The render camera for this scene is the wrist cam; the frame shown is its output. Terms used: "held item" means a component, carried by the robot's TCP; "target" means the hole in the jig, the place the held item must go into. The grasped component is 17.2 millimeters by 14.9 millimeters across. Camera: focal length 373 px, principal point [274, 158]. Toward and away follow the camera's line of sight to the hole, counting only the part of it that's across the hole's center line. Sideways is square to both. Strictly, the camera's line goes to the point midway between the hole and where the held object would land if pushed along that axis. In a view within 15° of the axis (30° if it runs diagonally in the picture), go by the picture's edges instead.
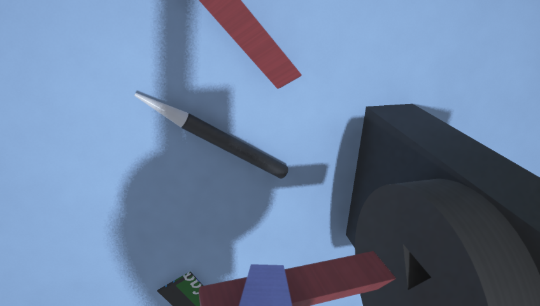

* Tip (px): [383, 272]
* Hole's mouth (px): [413, 270]
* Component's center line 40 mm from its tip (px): [299, 291]
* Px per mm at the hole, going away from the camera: 1.2
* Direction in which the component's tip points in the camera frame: [0.94, -0.10, 0.31]
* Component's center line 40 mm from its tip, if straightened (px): [296, 288]
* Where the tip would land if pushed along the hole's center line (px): [410, 267]
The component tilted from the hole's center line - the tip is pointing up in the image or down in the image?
Up
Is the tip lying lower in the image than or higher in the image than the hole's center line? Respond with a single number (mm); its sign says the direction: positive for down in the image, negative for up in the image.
-1.4
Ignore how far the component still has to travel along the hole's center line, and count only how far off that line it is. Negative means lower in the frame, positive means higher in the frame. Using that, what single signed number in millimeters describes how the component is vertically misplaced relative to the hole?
+1.4 mm
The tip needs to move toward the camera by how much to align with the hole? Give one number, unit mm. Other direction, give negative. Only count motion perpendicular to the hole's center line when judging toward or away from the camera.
1.4
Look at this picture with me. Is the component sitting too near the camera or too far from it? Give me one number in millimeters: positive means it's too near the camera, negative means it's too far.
-1.4 mm
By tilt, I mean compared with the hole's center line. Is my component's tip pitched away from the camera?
Yes.
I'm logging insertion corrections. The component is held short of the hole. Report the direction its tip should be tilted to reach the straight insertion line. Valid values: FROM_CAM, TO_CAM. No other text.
TO_CAM
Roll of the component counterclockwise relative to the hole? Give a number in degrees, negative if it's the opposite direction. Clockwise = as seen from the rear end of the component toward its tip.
0
